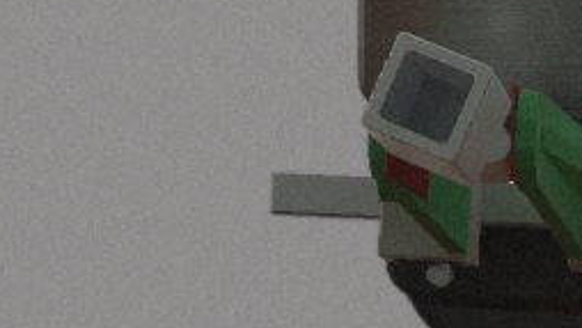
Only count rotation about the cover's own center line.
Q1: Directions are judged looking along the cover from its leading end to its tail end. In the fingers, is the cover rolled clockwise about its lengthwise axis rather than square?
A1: yes
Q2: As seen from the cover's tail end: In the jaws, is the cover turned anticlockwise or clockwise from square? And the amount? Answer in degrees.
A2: anticlockwise, 21.1°
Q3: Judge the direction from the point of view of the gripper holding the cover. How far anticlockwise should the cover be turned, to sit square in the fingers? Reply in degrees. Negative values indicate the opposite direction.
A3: -21.1
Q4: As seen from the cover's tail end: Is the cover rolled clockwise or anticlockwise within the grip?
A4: anticlockwise
